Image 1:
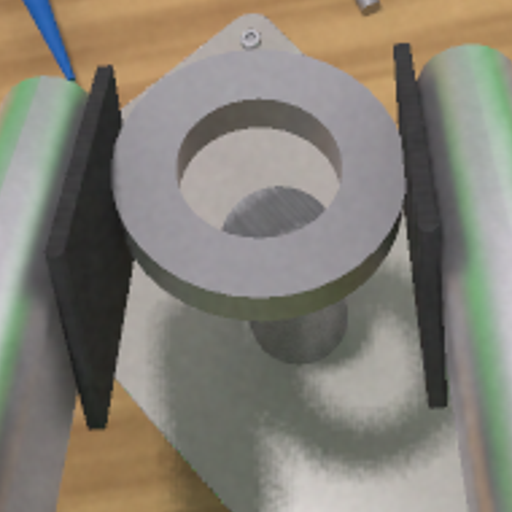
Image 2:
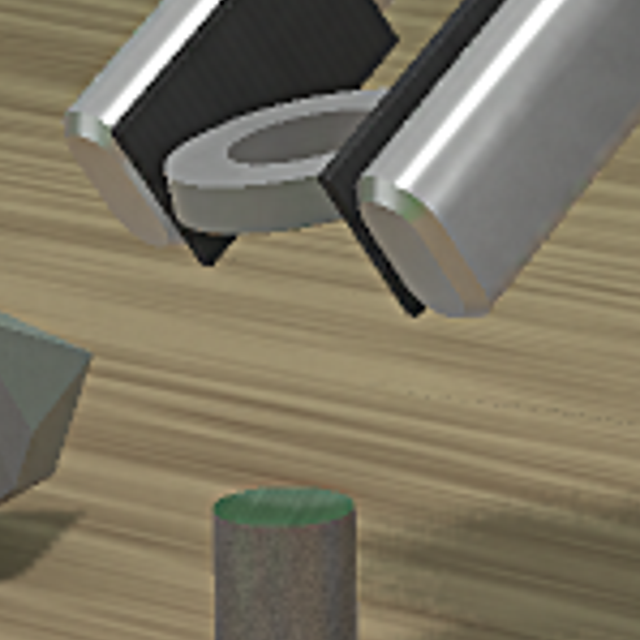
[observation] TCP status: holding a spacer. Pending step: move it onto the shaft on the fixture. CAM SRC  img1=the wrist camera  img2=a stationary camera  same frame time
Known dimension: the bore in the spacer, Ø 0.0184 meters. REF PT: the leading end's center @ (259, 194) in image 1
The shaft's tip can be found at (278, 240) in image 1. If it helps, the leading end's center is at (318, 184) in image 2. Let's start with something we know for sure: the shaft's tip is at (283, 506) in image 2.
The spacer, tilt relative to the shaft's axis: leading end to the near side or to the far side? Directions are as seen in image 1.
Near side
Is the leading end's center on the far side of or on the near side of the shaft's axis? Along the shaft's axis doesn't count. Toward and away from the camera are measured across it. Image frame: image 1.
Near side
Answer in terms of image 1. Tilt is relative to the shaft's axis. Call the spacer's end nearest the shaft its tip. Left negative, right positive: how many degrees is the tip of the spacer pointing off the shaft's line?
-7°
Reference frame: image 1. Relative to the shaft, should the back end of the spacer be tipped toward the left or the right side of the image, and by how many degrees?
Toward the left side, 7 degrees
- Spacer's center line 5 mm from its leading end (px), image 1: (259, 170)
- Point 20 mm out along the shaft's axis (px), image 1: (264, 187)
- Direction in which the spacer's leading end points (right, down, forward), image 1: [-0.09, 0.65, 0.76]
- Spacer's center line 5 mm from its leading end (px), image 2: (308, 143)
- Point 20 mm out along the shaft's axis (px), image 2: (279, 337)
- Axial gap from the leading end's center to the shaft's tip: 36 mm
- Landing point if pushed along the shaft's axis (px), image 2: (326, 492)
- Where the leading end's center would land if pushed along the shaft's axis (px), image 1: (286, 289)
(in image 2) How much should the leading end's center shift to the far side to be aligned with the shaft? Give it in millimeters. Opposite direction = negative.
-5
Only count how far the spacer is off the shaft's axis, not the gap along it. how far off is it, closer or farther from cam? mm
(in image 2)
farther, 5 mm
